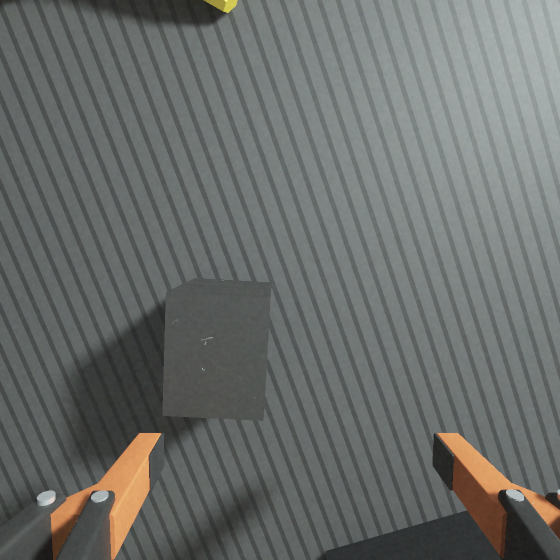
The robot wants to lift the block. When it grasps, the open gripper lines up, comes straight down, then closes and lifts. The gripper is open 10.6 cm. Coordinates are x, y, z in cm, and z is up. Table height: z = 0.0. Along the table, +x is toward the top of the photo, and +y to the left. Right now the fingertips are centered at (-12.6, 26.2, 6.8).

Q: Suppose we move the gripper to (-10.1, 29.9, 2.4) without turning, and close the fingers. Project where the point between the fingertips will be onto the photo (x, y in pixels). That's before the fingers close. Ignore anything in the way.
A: (220, 355)

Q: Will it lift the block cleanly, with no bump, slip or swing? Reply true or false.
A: true
